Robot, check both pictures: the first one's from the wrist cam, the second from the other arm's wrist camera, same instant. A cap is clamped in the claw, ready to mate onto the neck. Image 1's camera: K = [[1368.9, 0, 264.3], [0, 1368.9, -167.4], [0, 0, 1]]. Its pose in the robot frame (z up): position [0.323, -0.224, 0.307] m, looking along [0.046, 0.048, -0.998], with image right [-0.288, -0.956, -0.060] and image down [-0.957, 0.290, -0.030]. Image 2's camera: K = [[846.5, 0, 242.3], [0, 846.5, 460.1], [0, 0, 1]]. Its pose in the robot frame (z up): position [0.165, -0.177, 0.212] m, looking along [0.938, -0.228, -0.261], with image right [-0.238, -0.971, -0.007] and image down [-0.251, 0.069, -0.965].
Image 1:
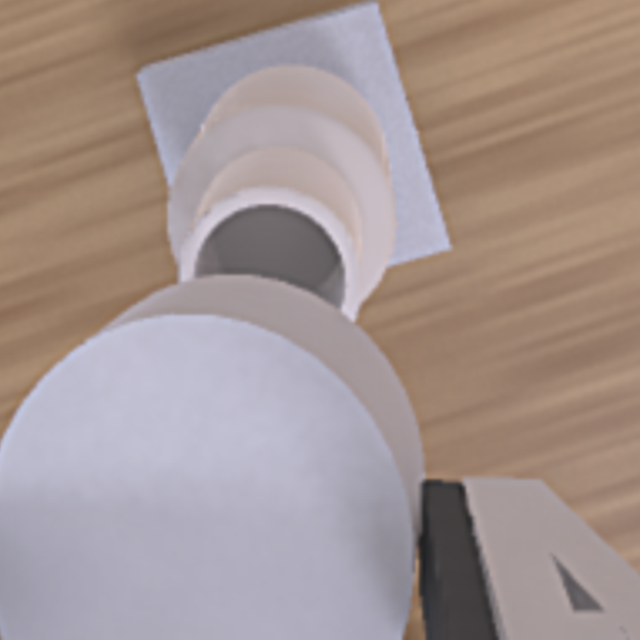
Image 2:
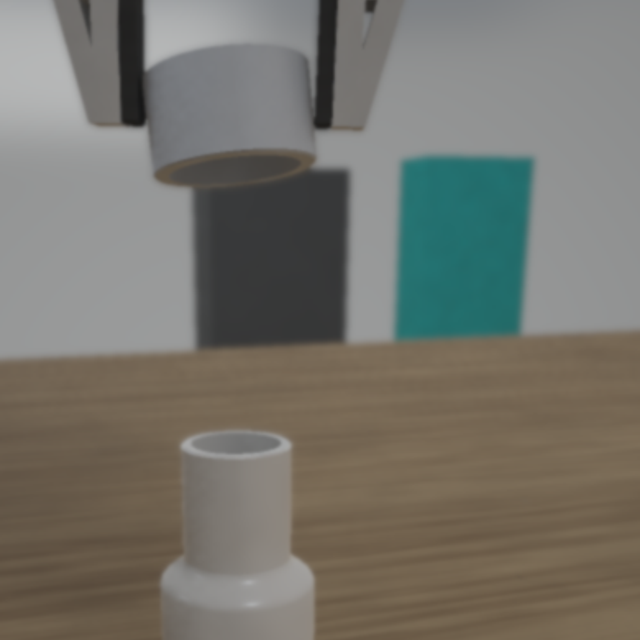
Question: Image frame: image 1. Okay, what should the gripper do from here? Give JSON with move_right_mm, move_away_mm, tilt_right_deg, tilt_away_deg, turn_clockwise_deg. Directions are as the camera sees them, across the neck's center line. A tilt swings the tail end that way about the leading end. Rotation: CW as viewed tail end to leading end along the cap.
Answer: {"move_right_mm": -0.2, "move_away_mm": 0.2, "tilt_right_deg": 7, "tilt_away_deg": 6, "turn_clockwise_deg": 0}
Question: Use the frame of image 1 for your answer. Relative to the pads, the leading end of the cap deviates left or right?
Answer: right
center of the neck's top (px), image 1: (269, 281)
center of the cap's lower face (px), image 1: (237, 467)
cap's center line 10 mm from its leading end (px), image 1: (205, 522)
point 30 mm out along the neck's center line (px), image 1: (245, 408)
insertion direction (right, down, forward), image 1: [0.06, 0.03, 1.00]
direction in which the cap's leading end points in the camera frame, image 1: [0.16, 0.15, 0.98]
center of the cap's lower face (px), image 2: (235, 171)
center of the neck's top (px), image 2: (236, 442)
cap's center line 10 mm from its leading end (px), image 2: (228, 97)
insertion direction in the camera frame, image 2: [0.01, 0.97, 0.26]
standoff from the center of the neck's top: 39.8 mm
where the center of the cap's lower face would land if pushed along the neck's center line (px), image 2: (237, 442)
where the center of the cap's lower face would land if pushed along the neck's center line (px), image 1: (271, 279)
